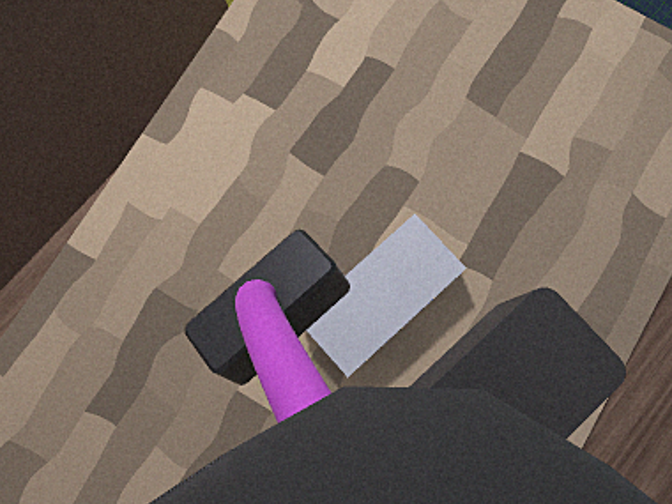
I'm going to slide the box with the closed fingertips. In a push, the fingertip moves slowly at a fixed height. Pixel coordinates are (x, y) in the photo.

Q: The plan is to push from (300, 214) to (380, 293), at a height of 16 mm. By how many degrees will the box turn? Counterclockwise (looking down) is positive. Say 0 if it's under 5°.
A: 0
